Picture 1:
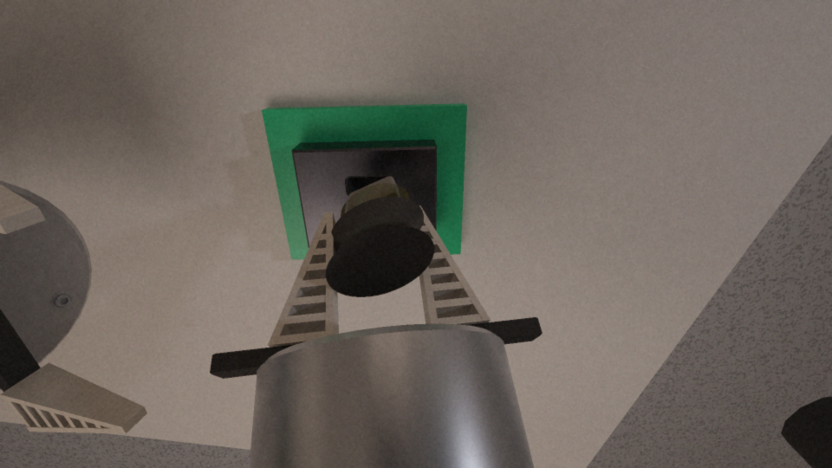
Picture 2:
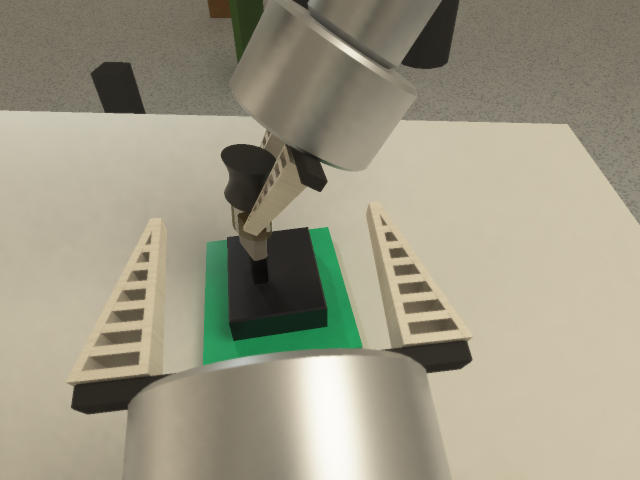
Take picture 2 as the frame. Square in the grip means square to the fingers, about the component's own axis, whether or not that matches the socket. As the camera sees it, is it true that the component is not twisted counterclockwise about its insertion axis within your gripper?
No
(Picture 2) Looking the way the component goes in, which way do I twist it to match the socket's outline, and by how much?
Clockwise, 22°
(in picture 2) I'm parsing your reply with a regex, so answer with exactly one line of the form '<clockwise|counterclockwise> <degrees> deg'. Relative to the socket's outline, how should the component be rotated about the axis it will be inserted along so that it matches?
clockwise 22 deg
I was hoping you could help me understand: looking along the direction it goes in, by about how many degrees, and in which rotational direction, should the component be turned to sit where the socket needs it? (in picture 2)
22° clockwise
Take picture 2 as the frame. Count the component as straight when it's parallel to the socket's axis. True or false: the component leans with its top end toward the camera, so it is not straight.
False
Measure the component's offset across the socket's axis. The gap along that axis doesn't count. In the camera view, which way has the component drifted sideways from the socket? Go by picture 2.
To the left
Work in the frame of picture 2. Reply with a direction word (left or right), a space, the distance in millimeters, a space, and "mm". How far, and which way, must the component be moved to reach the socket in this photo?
right 1.8 mm
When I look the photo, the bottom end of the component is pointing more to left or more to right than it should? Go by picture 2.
left
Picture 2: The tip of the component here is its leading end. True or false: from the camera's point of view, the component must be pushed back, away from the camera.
False
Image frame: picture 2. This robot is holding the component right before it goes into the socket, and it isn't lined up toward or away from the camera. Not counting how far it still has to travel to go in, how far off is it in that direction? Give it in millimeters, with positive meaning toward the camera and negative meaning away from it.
-2.5 mm
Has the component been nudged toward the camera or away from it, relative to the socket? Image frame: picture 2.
Away from it
